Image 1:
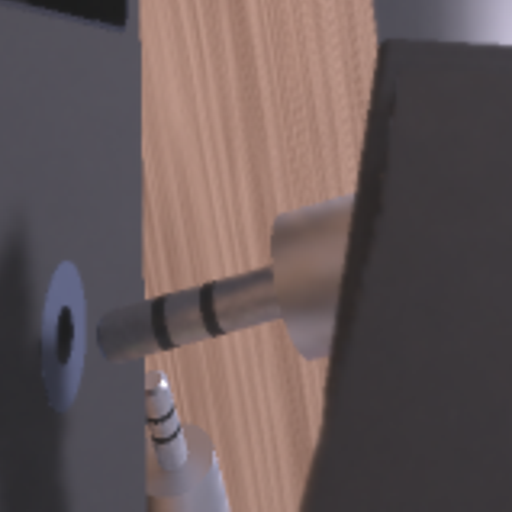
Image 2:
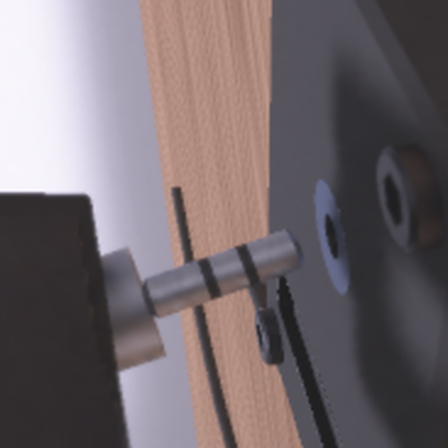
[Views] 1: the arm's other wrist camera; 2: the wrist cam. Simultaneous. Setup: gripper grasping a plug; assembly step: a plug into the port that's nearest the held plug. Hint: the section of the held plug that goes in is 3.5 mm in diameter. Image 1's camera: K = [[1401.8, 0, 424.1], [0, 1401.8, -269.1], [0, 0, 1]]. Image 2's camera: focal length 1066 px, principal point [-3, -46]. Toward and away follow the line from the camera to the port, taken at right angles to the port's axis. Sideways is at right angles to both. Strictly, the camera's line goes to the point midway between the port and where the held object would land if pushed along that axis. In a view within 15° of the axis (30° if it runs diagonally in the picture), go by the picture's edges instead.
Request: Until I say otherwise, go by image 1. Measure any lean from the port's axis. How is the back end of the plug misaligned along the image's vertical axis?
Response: Tilted up
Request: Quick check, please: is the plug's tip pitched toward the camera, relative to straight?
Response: No
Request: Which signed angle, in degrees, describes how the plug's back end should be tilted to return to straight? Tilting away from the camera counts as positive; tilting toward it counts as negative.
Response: +7°
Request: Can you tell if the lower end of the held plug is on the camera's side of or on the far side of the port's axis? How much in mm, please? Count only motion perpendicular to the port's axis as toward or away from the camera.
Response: 1.0 mm to the camera's side
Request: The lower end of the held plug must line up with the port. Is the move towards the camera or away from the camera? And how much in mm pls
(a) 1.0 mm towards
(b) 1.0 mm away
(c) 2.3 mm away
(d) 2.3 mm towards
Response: b
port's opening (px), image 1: [64, 335]
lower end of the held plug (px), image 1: [104, 339]
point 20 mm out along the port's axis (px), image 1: [349, 316]
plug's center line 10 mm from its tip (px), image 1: [240, 301]
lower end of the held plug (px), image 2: [299, 247]
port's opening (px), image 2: [331, 236]
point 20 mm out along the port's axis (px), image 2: [104, 263]
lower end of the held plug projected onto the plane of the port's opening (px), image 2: [335, 242]
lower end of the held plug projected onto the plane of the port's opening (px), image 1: [59, 342]
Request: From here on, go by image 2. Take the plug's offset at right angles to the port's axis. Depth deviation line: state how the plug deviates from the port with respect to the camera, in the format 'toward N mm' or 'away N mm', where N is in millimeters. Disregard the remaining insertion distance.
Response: toward 0.9 mm
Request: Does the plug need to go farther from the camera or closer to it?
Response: Farther from the camera, by 0.9 mm.
